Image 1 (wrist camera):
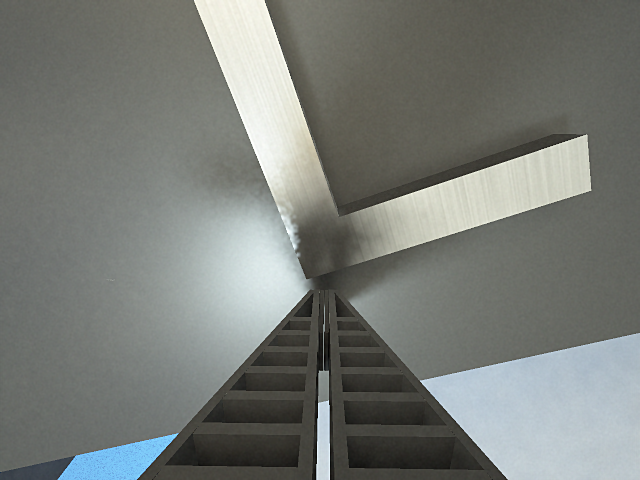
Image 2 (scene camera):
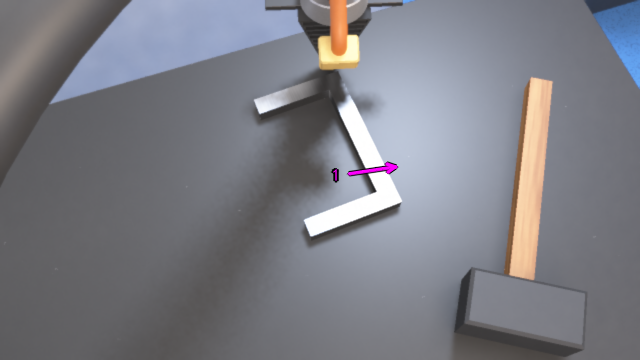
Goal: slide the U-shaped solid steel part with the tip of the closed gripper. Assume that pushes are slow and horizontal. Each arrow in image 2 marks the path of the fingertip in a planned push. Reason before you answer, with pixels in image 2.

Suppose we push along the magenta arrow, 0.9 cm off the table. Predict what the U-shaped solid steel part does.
Center of mass: (339, 147)
Path: (349, 173) to (395, 166)
Looking along the push, its line passes 3.1 cm right of the center of mass.
Pushing on the right turns it counterclockwise.
Answer: It slides, and turns counterclockwise by about 15° (seen from above).
